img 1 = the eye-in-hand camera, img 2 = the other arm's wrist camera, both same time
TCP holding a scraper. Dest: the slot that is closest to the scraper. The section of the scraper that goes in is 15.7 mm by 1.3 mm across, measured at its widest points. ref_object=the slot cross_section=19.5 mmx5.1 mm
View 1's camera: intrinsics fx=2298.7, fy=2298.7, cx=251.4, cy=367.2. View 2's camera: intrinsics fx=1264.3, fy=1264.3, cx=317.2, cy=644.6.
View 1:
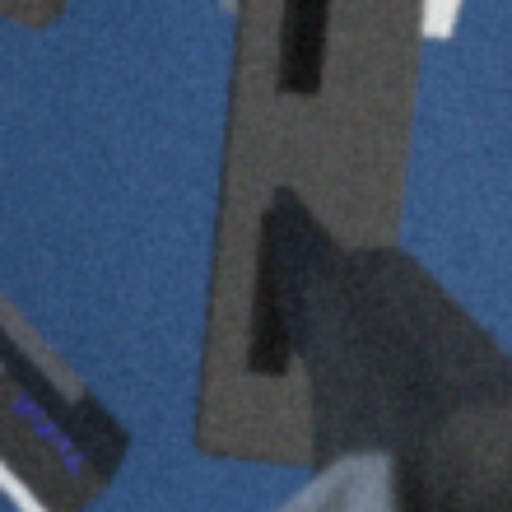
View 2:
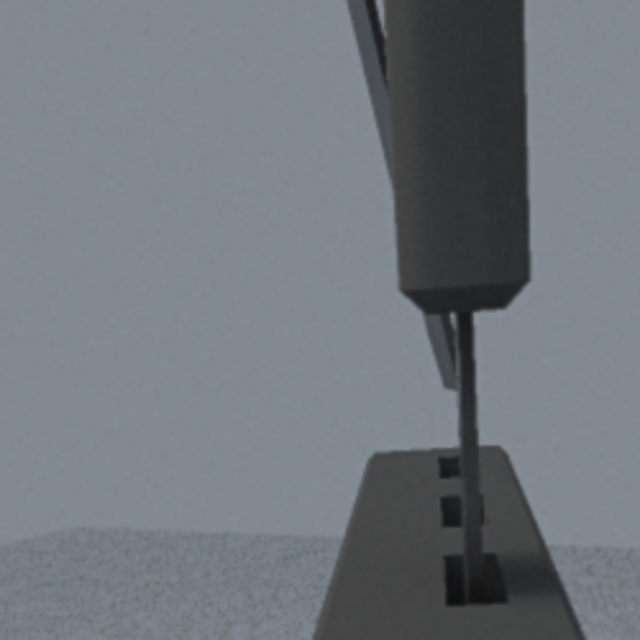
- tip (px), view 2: [453, 389]
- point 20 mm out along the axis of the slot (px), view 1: [263, 325]
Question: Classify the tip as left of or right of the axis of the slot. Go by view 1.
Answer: right
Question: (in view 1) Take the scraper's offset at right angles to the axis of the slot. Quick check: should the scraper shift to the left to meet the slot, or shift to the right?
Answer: It should shift to the left.
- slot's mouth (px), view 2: [457, 466]
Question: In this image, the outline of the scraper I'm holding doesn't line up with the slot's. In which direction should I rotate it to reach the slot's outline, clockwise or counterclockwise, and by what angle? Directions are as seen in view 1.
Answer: Clockwise, 8.0°.
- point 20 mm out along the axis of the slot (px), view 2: [451, 318]
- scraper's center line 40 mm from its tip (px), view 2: [377, 70]
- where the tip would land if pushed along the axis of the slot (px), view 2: [457, 474]
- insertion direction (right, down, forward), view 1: [0.07, -0.21, 0.98]
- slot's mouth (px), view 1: [275, 293]
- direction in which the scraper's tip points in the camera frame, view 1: [-0.12, -0.24, 0.96]
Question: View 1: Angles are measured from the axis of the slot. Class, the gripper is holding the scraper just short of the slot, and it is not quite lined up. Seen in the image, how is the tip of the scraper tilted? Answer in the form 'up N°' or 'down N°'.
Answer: up 2.1°
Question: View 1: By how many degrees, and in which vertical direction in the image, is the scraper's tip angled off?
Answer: 2.1° up
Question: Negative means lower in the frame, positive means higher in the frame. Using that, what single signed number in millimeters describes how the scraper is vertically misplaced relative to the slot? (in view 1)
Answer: +7.4 mm
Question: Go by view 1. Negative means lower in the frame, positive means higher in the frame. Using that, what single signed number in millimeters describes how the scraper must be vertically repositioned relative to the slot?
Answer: -7.4 mm
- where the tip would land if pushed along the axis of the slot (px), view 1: [283, 230]
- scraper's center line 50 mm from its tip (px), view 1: [350, 351]
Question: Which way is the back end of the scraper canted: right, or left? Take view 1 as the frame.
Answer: It's canted right.
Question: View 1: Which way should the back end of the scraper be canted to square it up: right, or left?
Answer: It should be canted left.
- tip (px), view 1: [277, 245]
